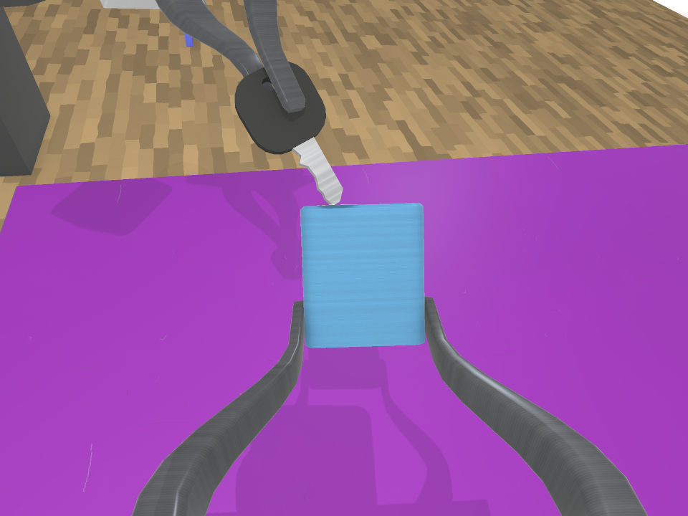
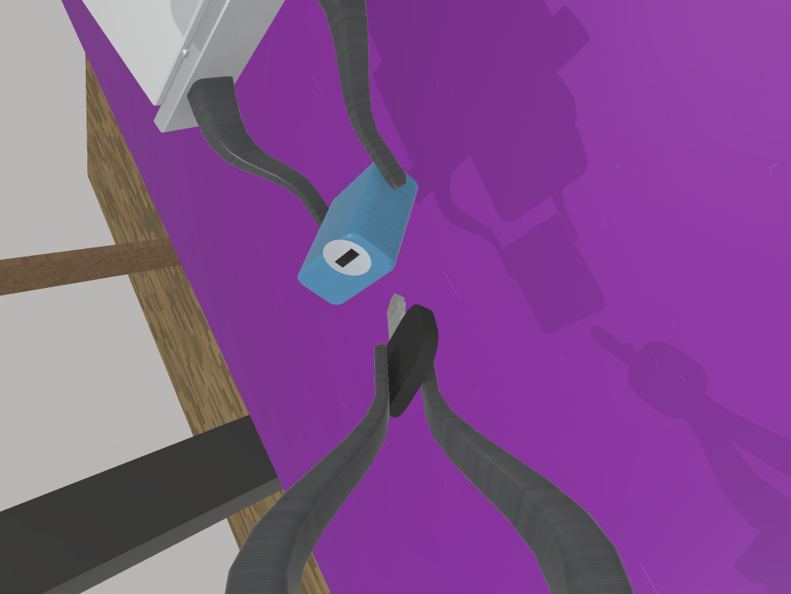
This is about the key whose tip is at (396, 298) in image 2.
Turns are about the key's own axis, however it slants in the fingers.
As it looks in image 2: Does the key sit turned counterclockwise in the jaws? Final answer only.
No
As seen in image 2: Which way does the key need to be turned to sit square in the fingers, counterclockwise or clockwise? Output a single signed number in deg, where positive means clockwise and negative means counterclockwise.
-27
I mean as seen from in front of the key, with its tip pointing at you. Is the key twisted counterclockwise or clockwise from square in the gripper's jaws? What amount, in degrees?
Counterclockwise, 27 deg
